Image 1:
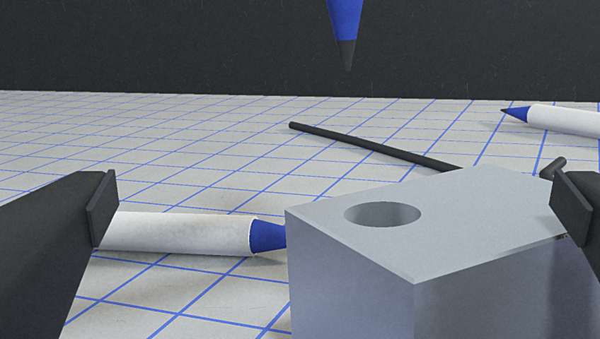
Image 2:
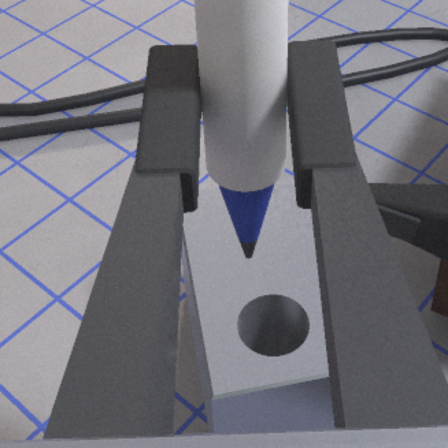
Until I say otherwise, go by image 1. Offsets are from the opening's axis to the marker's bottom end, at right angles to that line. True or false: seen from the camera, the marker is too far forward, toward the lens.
False
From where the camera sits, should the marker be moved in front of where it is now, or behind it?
in front
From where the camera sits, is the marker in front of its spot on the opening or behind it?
behind
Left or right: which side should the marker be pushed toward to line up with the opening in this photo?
right
